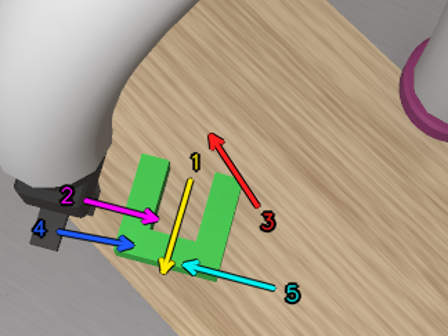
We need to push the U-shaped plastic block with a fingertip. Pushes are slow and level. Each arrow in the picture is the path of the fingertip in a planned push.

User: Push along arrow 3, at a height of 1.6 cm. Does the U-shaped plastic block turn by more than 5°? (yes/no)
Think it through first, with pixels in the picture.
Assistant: The push goes from (257, 205) to (211, 135).
In the picture, it goes mostly up.
The center of mass is at (177, 224).
The push's line passes right of the center of mass.
Pushing up, right of the center of mass, turns it counterclockwise.
Answer: yes
